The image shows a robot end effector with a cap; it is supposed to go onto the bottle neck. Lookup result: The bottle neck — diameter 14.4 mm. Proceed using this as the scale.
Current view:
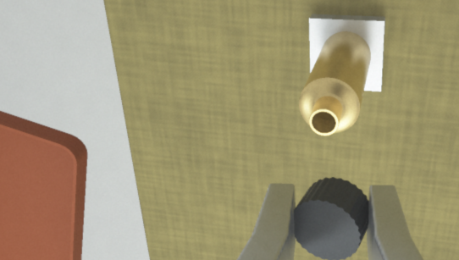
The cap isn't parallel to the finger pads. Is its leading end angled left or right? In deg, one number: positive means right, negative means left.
+19
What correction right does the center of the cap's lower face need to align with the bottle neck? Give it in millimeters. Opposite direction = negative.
-14
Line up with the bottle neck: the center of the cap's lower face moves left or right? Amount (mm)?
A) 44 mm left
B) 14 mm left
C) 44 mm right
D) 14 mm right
B
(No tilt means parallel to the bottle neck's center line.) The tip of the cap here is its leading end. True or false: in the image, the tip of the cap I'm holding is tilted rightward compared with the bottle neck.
True
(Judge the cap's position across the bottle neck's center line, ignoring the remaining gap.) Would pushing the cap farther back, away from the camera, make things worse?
No
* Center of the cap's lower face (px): [338, 207]
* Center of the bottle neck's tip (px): [323, 122]
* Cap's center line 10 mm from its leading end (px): [327, 226]
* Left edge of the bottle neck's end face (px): [309, 118]
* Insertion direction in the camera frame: [0.15, -0.50, 0.85]
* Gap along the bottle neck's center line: 90 mm
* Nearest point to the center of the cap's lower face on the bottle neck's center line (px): [281, 250]
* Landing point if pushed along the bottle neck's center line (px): [364, 86]
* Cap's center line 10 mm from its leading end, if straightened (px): [333, 228]
